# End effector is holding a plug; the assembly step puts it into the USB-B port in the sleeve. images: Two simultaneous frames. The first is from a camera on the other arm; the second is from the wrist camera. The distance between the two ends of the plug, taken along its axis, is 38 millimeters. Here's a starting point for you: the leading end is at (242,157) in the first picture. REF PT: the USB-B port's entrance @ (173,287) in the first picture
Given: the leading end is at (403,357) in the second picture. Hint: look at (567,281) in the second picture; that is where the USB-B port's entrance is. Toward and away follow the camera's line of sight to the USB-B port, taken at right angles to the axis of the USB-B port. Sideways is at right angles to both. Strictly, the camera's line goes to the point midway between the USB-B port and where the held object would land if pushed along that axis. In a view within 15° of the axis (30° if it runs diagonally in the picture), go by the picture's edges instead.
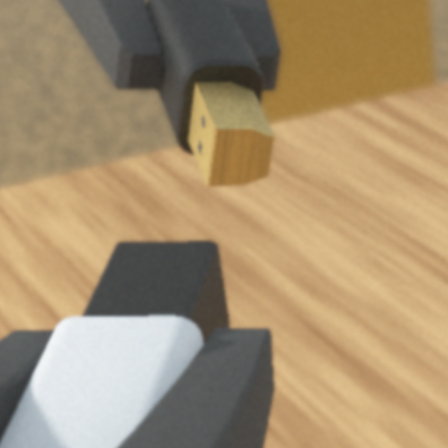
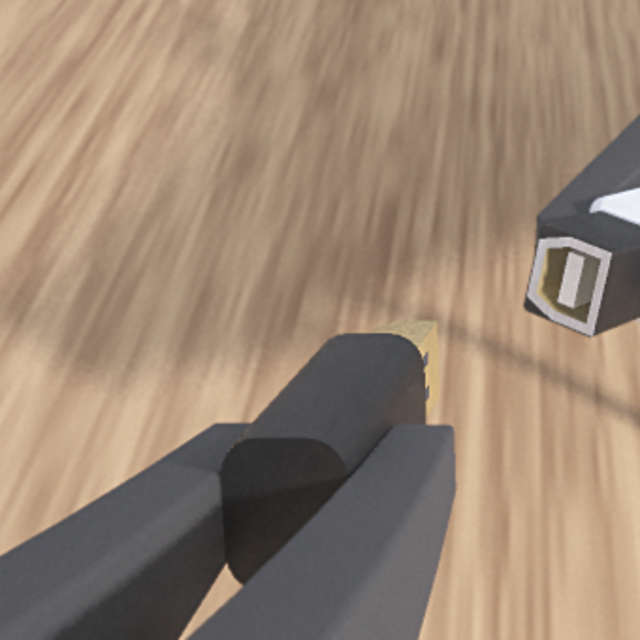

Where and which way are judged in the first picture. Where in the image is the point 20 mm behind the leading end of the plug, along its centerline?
(208,82)

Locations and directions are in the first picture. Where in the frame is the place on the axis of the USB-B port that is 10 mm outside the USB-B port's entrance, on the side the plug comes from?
(196,230)

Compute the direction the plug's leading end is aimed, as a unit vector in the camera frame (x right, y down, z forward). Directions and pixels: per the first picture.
[0.36, 0.42, -0.84]

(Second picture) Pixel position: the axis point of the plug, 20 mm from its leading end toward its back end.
(350,430)

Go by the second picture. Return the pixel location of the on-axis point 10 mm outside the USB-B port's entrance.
(521,296)

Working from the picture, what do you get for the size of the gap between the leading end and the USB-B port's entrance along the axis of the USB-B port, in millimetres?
29.9

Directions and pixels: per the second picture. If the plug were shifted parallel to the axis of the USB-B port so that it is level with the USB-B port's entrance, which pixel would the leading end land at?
(558,303)

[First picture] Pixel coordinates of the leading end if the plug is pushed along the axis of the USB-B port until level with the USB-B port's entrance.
(183,311)

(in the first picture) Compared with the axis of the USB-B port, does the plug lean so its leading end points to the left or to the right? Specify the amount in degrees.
22° right

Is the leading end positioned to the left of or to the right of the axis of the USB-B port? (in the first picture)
Right

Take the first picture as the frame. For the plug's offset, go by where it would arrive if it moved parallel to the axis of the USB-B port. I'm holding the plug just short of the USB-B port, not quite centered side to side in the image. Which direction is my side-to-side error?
Rightward.

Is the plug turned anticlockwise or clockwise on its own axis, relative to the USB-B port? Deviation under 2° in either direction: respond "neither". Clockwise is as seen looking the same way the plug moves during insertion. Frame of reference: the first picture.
Anticlockwise

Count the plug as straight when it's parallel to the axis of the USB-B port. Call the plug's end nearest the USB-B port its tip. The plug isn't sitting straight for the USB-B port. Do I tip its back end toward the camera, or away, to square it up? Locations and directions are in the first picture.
Toward

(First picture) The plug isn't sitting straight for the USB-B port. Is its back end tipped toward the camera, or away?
Away

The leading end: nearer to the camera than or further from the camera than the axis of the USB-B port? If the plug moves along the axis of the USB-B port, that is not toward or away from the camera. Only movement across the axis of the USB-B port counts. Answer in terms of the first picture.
Further

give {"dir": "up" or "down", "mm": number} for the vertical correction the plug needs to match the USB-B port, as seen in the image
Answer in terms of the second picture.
{"dir": "up", "mm": 2.1}

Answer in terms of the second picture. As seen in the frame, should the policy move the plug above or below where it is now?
Above
